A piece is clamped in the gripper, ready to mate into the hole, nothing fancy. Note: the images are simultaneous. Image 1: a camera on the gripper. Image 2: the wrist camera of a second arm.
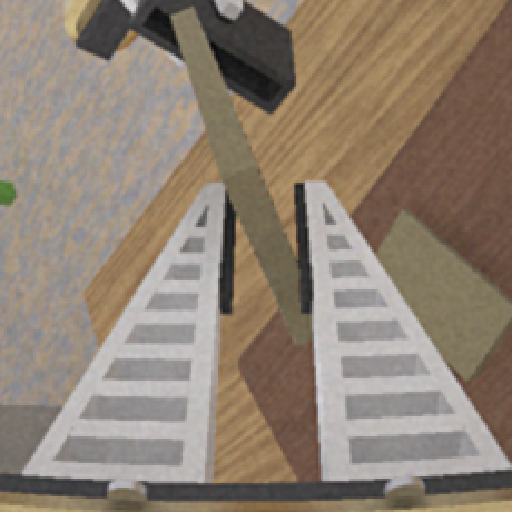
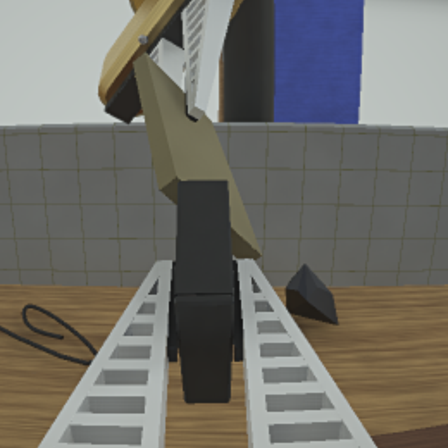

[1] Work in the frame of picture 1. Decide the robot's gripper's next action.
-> Tilt the piece's back end 11 degrees left and 6 degrees to the far side, pivoting on its tip. Turn it 36 degrees counterclockwise, as seen from its back end. Move the piece 3.1 mm to the near side. Then guide it straight in.
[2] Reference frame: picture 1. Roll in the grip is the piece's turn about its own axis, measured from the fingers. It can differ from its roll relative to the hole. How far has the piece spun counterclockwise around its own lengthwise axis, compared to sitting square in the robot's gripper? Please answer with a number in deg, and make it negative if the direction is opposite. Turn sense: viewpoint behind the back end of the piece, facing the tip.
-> 18
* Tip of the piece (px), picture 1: (210, 79)
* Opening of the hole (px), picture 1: (213, 56)
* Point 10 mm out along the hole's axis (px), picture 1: (211, 72)
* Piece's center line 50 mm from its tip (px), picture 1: (243, 168)
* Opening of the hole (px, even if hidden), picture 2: (204, 243)
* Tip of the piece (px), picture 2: (214, 225)
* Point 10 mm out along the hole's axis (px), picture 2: (204, 218)
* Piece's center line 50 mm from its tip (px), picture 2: (187, 136)
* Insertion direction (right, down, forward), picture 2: [-0.01, 0.74, -0.67]
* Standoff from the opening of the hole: 8.2 mm
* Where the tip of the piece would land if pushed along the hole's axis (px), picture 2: (214, 246)
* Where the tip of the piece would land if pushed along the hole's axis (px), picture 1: (211, 65)
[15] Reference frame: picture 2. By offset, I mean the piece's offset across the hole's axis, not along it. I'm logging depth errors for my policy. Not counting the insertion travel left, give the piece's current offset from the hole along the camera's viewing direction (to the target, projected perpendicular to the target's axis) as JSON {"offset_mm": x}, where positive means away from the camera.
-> {"offset_mm": 1.3}
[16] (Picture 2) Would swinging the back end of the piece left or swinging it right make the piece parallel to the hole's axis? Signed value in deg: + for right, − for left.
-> 10
